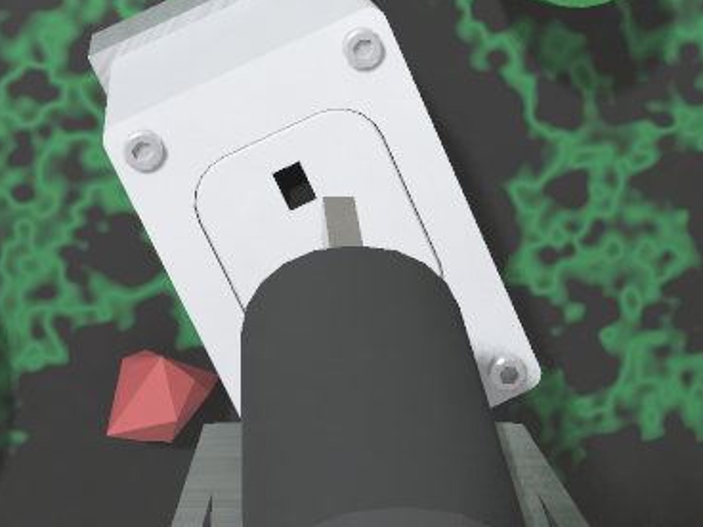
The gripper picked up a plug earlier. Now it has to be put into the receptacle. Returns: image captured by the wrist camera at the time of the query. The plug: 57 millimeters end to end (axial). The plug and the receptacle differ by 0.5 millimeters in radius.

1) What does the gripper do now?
Tilt the plug's tail end 8° to the right and 8° nearer to the camera, pivoting on its tip. Turn it 24° anticlockwise, as seen from its tail end. Move the plug 11.0 mm further from the camera. Then slide it straight in.
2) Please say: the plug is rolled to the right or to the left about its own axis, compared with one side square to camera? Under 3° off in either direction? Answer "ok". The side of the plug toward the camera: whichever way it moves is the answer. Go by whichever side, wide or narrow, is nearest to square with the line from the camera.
right
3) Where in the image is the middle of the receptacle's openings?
[321, 242]
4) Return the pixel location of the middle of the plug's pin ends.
[334, 287]
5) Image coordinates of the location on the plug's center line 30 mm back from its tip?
[359, 466]
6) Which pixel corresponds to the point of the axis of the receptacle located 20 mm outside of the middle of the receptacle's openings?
[343, 301]
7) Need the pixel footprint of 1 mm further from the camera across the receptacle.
5.6
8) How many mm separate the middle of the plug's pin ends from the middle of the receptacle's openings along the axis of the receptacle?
35.2 mm
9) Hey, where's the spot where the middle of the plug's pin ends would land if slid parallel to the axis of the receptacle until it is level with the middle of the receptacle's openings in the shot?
[297, 185]
